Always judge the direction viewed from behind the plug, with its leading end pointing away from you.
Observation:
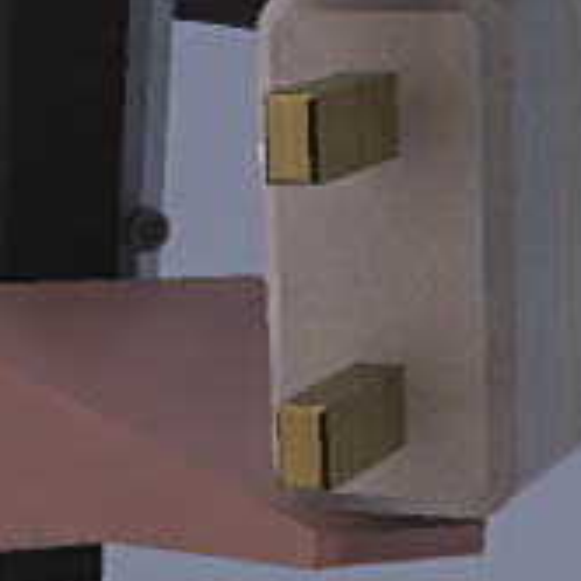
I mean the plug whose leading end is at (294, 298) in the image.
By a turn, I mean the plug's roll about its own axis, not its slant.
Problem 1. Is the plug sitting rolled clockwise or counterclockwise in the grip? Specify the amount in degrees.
Clockwise, 7.5°
